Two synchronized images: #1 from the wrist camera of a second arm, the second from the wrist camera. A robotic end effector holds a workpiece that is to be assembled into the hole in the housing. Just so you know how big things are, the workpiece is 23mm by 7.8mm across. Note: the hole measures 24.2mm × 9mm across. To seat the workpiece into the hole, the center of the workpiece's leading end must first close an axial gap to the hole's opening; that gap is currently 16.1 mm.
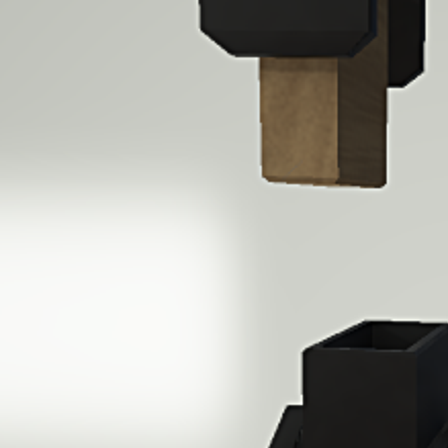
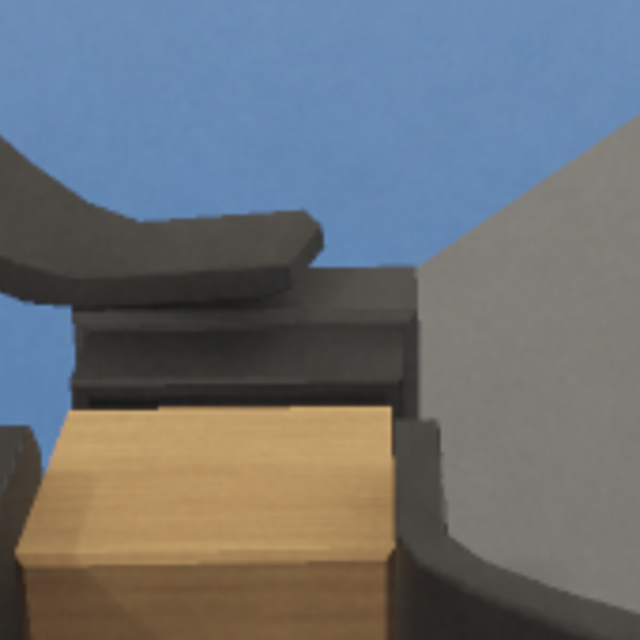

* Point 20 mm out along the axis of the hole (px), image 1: (386, 149)
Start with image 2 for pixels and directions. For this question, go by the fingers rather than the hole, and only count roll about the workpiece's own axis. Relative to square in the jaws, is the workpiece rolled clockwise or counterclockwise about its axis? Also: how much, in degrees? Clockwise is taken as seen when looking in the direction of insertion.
0°
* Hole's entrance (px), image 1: (386, 334)
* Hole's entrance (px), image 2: (240, 445)
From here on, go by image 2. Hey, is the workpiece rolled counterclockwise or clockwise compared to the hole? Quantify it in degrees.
0°
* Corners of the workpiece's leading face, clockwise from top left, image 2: (78, 414), (383, 410), (384, 493), (86, 498)
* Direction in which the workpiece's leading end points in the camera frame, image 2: [-0.04, -0.42, 0.91]
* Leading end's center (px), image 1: (330, 185)
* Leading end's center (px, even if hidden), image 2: (233, 454)
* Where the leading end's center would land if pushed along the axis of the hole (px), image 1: (332, 330)
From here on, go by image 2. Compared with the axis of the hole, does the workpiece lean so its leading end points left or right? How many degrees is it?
0°
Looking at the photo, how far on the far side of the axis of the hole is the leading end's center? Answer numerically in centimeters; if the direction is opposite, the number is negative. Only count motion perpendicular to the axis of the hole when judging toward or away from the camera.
-0.7
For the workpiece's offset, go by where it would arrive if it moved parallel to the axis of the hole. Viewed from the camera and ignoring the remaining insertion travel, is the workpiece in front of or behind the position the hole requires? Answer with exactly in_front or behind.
in_front
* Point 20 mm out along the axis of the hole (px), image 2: (221, 559)
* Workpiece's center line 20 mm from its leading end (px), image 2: (211, 588)
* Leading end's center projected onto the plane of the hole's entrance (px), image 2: (247, 371)
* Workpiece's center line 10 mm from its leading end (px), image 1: (329, 90)
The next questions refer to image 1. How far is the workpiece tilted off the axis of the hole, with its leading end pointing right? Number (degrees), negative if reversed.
0
